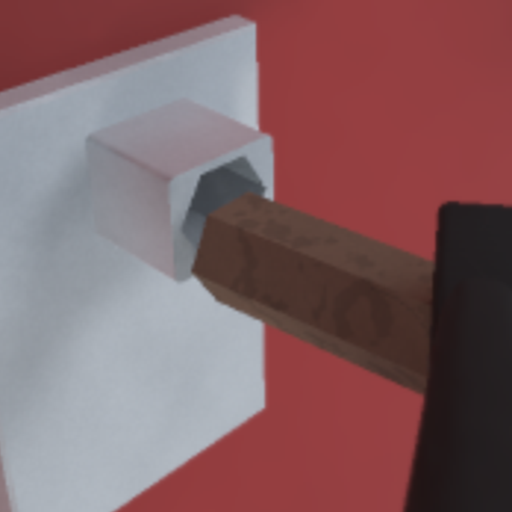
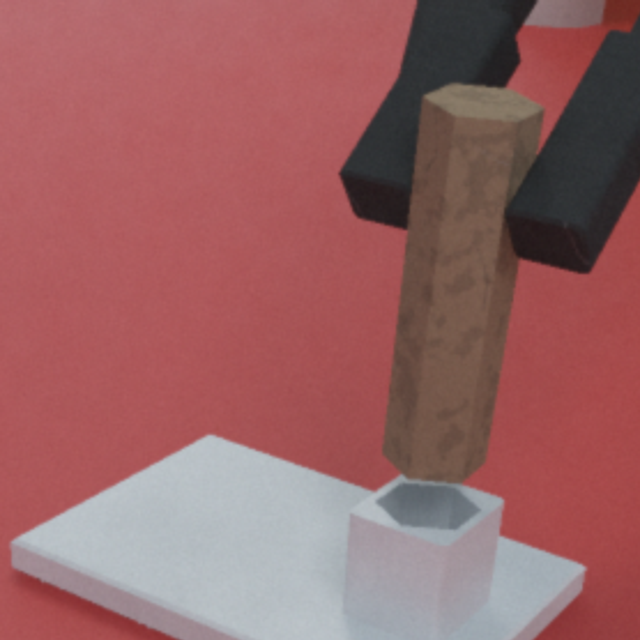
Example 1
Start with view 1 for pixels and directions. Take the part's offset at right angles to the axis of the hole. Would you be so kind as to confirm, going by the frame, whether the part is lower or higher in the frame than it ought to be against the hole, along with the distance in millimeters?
Lower, 4.0 mm
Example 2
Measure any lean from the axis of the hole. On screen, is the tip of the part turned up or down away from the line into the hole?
down
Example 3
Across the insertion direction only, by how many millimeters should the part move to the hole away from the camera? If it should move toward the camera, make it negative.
+1.5 mm
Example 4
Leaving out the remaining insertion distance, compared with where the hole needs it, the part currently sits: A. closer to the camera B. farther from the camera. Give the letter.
A
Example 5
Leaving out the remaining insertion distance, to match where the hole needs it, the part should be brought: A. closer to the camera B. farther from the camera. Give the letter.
B
